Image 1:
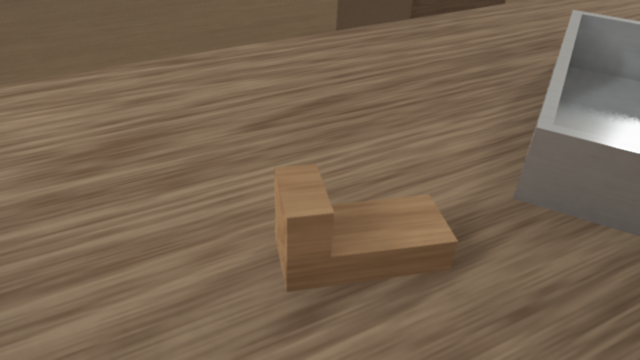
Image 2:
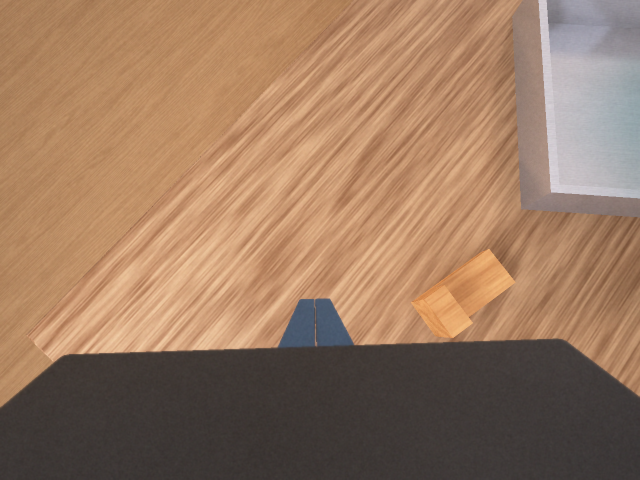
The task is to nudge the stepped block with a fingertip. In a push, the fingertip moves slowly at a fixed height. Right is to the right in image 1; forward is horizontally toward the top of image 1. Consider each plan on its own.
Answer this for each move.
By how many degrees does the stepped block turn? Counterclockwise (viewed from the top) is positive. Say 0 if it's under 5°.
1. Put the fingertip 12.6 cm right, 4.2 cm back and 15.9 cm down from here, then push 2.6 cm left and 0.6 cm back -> -18
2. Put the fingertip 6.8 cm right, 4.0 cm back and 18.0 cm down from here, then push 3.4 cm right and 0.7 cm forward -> 0
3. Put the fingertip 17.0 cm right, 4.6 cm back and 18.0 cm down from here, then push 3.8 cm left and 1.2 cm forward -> 19
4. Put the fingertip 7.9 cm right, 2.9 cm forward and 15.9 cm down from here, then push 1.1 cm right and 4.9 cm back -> 20
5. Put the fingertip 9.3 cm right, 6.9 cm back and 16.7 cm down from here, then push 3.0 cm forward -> -19
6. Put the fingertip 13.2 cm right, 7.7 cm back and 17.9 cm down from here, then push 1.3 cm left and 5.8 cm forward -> 30
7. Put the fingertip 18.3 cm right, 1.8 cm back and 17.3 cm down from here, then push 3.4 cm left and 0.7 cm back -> 0
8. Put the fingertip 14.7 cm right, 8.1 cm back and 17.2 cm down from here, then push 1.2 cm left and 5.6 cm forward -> 28
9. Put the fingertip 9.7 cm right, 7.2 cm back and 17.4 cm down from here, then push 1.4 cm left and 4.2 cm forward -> -31
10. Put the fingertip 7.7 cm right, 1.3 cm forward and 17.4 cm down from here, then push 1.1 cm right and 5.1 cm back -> 40
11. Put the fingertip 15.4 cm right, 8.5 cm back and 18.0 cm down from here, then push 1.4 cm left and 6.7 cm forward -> 32
